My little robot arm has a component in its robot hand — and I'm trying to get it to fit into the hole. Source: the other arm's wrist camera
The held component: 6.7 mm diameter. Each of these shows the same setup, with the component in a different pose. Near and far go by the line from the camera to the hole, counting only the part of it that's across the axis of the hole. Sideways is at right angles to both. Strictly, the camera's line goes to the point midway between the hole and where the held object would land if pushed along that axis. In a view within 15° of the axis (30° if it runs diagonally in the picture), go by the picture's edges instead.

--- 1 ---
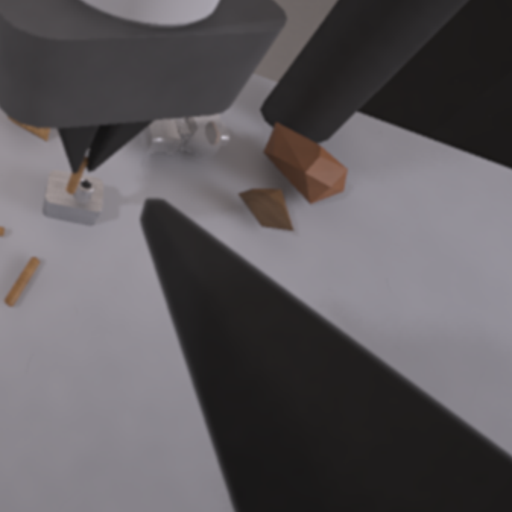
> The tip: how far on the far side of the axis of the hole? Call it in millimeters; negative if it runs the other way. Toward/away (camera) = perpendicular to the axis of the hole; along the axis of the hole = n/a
-10
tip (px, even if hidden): (70, 190)

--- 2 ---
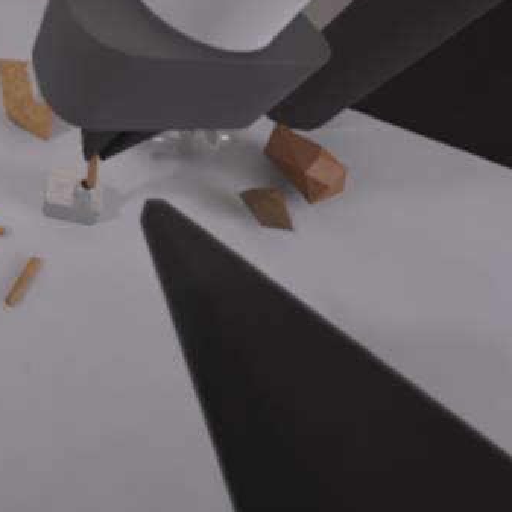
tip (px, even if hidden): (91, 184)

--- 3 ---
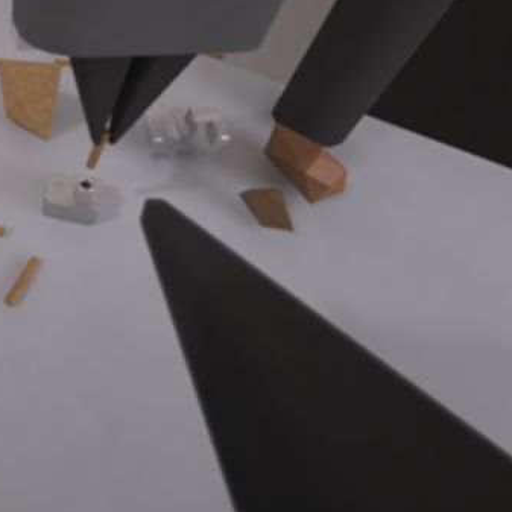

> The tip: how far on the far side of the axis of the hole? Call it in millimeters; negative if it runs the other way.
-1
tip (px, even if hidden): (90, 165)

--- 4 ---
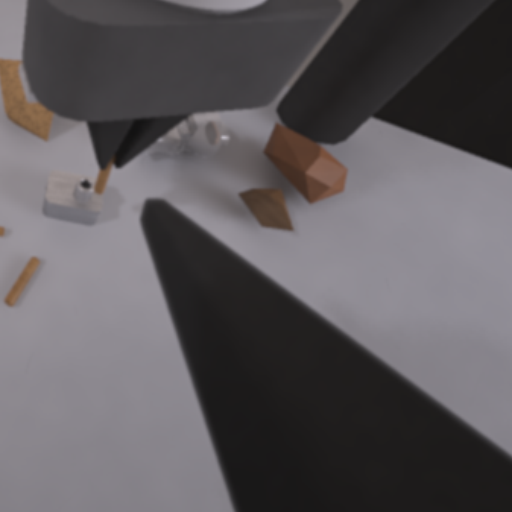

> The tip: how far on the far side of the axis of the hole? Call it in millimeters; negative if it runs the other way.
-8
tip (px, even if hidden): (98, 190)

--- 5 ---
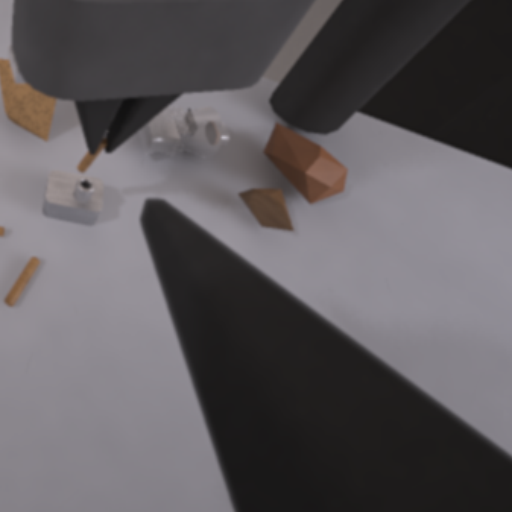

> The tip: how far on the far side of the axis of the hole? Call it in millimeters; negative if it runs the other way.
1
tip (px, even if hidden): (81, 168)

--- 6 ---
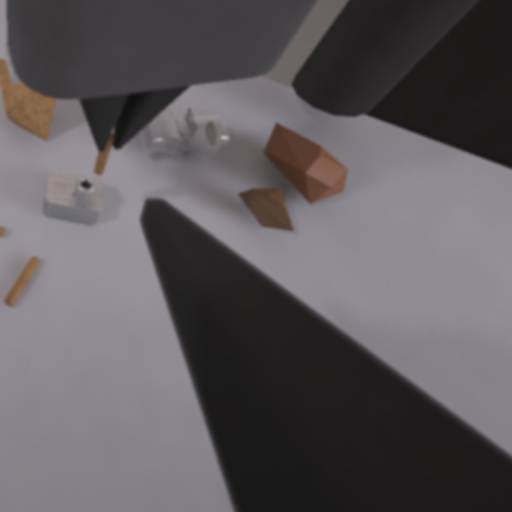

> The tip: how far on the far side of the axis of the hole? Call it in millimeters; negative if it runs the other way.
-3
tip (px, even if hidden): (98, 171)
